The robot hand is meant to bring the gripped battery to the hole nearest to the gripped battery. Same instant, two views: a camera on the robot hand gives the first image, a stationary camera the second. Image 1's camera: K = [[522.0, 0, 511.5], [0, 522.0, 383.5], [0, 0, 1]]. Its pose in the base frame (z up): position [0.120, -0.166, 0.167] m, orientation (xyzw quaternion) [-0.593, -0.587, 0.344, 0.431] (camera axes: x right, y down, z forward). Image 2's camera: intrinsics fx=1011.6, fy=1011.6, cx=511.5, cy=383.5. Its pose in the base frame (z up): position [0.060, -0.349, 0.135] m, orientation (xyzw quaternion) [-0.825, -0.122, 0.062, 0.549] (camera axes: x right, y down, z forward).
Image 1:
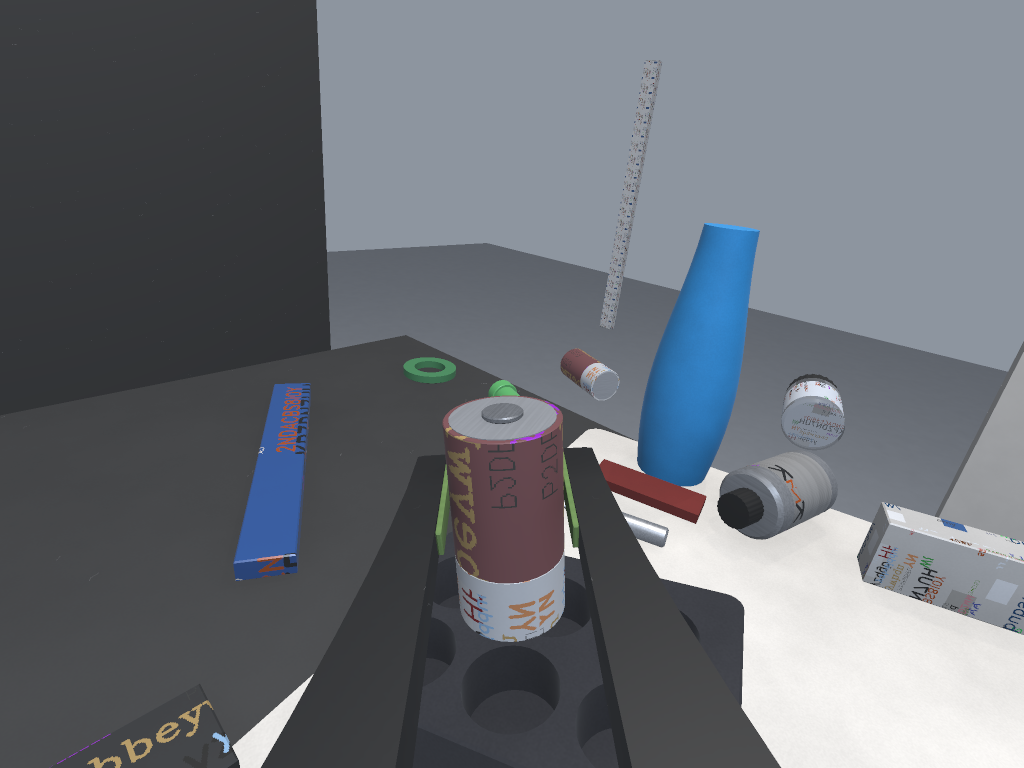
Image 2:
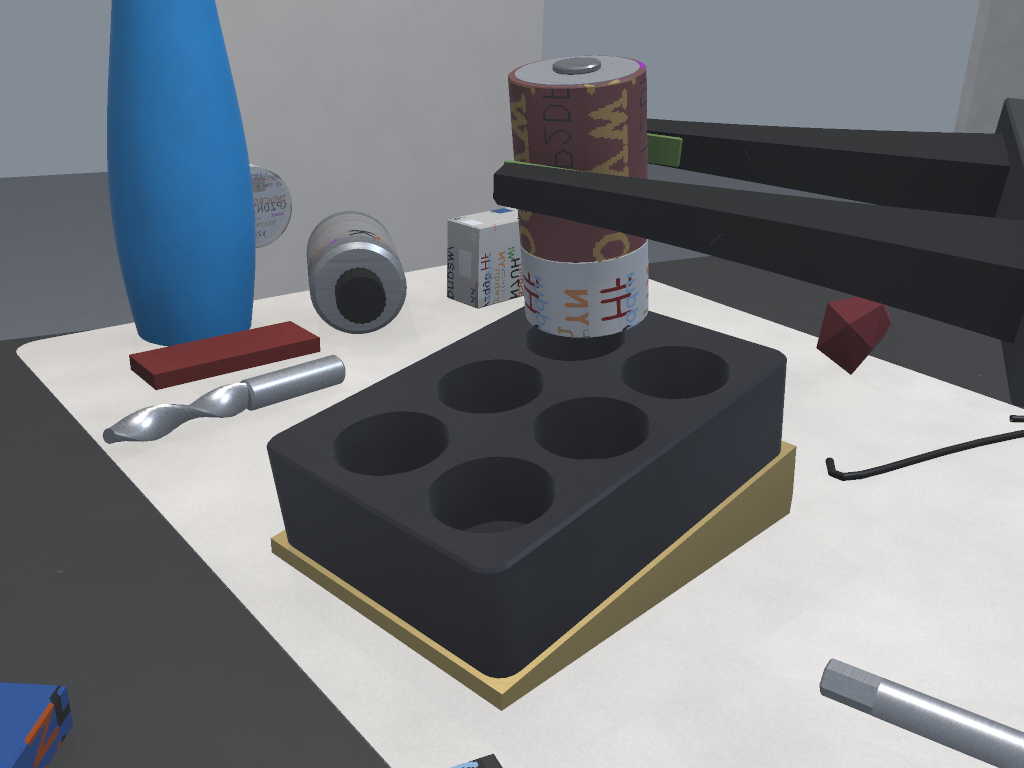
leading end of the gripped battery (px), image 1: (512, 601)
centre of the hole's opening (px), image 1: (510, 686)
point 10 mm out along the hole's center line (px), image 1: (509, 657)
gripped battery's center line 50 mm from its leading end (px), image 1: (502, 415)
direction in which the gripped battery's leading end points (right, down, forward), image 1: [0.04, 0.94, 0.34]
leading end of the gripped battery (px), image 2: (586, 311)
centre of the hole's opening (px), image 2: (590, 426)
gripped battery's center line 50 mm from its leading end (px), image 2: (576, 69)
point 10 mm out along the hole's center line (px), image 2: (589, 388)
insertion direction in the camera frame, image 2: [0.07, 0.87, 0.49]
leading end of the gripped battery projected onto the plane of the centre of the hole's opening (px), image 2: (591, 422)
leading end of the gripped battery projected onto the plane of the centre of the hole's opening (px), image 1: (517, 684)

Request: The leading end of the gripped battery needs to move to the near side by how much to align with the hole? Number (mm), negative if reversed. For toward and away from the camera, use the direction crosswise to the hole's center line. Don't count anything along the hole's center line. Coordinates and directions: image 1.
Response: 0.3

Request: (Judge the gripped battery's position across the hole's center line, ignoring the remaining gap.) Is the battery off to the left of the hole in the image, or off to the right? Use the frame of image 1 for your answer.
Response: It's off to the right.
